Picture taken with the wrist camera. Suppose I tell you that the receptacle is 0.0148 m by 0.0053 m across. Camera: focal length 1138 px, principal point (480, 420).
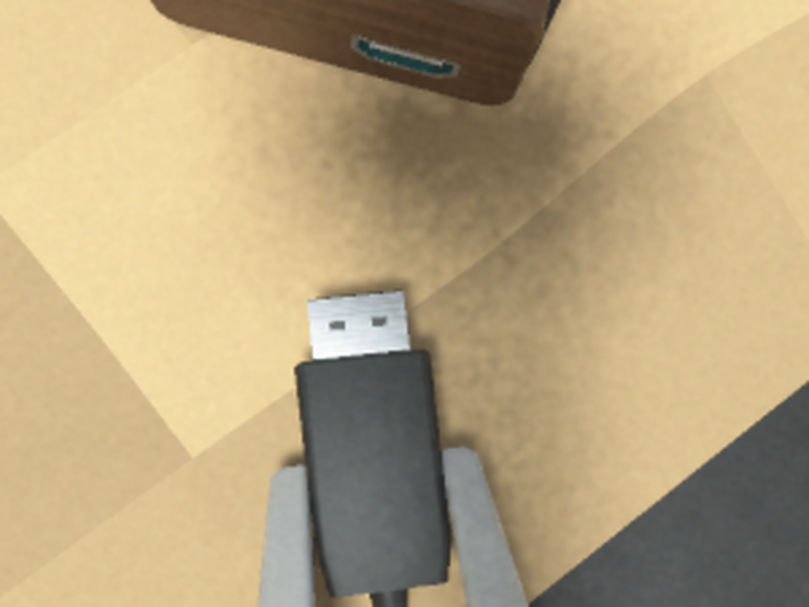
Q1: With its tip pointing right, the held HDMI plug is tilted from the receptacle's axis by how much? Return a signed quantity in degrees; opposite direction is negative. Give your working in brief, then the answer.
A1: Tip at (355, 295)
30 mm back along its center line: (378, 497)
If it were straight, that would be at (308, 494)
The difference has a component of 68.7 px right
At about 6.85 px/mm, that's 68.7 / 6.85 = 10.0 mm
Its tail end leans asin(10.0 / 30) = 19° that way, so its tip points left
Final answer: -19
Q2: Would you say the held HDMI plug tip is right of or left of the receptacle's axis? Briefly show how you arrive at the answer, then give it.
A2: Tip at (355, 295), receptacle at (404, 59)
Gap along the axis ≈ 37.7 mm
Pushed straight in, it lands at (410, 57)
Its miss has a component of 5.4 px right
Scale that way ≈ 6.64 px/mm
Offset = 5.4 / 6.64 = 0.8 mm
Final answer: Right
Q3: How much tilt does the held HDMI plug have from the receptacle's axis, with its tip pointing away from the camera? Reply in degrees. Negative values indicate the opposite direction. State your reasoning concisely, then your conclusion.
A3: If it were straight, the held HDMI plug would be seen about 79° from end-on
It's seen about 85° from end-on
Its tail end leans 85 - 79 = 6° farther from the camera, so its tip points closer to the camera
Final answer: -6
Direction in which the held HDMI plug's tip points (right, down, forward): [-0.11, -0.99, -0.02]
